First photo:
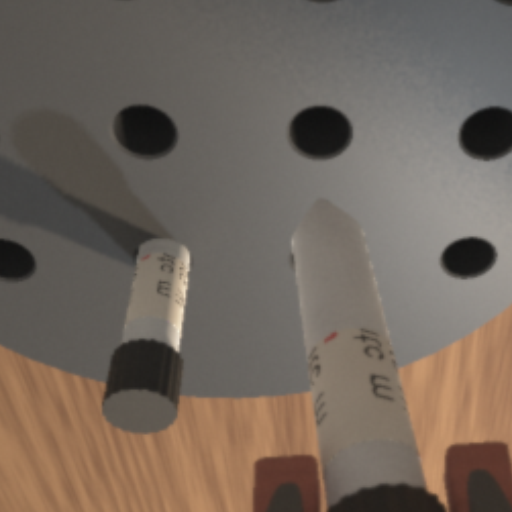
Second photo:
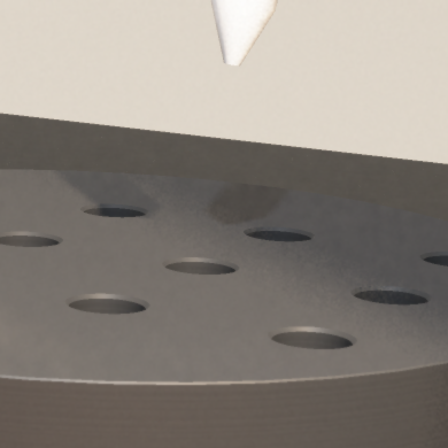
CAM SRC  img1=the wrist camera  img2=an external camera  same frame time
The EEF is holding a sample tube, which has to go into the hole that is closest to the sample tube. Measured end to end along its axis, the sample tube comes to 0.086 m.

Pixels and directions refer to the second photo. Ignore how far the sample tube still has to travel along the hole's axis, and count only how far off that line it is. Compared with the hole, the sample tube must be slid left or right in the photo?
Left
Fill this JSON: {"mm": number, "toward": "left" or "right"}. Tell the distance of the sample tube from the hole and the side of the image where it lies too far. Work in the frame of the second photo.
{"mm": 3.7, "toward": "right"}
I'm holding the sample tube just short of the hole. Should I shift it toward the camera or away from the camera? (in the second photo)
I should shift it toward the camera.
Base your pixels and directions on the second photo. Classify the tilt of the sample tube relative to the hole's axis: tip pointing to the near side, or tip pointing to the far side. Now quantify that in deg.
Near side, 4 degrees
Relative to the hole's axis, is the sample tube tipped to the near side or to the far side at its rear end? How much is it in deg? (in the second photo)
Far side, 4 degrees
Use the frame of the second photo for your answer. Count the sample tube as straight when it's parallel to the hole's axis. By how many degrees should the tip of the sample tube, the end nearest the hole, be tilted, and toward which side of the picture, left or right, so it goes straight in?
7° to the right
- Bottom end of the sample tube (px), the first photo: (321, 205)
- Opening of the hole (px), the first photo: (319, 133)
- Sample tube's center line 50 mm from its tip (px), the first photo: (357, 396)
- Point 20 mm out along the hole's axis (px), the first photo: (321, 188)
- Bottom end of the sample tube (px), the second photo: (231, 64)
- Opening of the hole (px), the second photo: (200, 265)
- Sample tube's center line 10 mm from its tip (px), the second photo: (241, 12)
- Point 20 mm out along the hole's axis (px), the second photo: (206, 164)
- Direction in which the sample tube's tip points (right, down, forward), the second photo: [-0.17, 0.96, 0.23]
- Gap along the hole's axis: 38.2 mm
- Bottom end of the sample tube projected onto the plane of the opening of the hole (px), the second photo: (219, 256)
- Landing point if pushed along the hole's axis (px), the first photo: (317, 93)
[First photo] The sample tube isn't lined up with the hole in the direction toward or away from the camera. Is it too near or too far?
Too near
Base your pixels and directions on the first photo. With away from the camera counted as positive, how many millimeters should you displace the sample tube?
10.5 mm
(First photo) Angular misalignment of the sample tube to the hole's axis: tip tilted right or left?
Left
